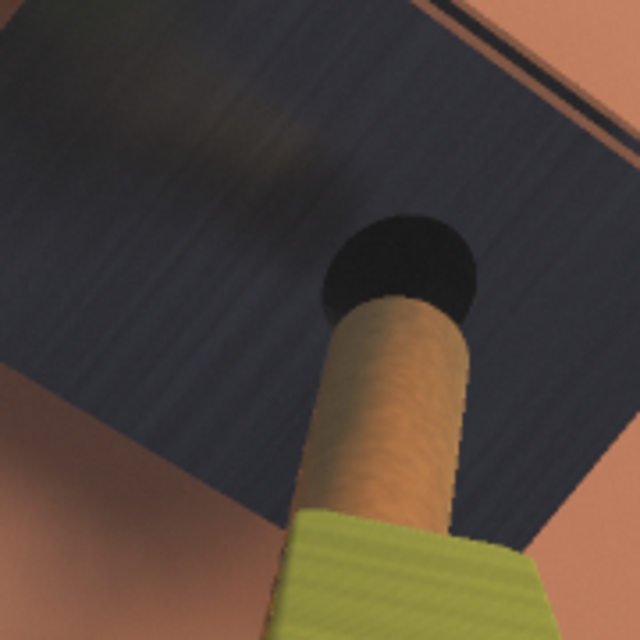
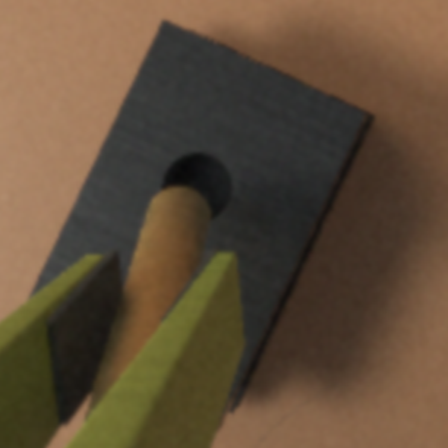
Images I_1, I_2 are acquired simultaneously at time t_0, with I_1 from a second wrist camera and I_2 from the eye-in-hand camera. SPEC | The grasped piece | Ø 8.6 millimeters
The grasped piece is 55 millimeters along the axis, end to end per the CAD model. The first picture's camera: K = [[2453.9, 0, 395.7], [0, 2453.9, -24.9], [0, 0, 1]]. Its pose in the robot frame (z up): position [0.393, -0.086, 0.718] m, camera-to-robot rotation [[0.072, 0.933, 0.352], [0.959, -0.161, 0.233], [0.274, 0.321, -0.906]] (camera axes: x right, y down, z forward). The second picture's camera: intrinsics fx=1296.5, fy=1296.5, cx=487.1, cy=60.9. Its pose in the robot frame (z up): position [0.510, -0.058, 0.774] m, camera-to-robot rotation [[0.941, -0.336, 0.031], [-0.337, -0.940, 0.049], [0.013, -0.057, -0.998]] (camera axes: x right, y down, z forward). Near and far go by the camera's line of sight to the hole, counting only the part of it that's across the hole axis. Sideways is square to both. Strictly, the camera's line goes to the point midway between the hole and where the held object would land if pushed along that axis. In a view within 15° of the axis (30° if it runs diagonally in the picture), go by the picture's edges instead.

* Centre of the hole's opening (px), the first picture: [400, 288]
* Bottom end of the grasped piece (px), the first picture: [398, 360]
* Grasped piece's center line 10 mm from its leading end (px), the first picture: [382, 447]
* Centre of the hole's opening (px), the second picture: [196, 187]
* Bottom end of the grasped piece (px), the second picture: [179, 215]
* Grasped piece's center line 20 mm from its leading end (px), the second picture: [163, 279]
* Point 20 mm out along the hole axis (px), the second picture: [165, 193]
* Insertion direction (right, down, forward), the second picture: [-0.01, 0.06, 1.00]
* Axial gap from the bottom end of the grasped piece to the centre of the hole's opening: 11.1 mm
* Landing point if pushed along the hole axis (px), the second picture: [196, 210]
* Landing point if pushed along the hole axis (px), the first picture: [351, 280]
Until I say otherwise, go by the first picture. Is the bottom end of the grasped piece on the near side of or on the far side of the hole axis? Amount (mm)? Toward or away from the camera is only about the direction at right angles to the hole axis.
2.4 mm to the near side
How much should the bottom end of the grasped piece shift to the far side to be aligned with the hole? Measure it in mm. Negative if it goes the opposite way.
2.4
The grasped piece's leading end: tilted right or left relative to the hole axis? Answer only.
Right
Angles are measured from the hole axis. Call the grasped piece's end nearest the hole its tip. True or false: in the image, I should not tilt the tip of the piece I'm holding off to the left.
False
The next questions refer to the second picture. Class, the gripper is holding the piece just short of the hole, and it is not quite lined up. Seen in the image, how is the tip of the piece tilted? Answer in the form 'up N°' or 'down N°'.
up 20°
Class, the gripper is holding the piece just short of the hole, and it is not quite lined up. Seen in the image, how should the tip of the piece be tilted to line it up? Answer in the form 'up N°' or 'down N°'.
down 20°
